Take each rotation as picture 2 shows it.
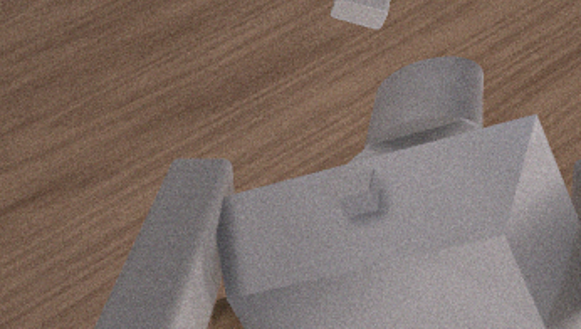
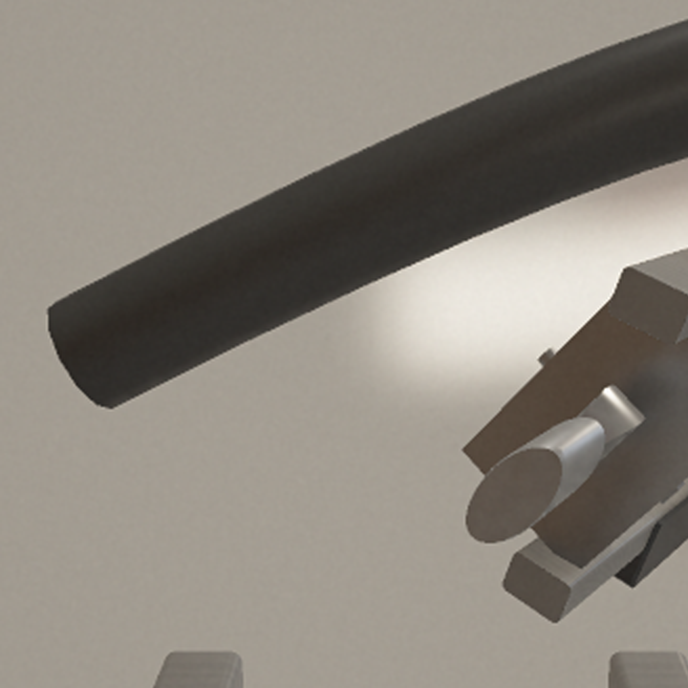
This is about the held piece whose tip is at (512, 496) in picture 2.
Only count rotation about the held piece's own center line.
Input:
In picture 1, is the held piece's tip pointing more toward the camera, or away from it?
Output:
Away
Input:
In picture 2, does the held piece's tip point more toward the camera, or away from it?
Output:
Toward
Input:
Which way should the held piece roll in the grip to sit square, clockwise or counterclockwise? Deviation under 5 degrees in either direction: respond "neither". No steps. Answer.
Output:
Counterclockwise
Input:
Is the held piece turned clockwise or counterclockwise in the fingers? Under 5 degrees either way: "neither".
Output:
Clockwise
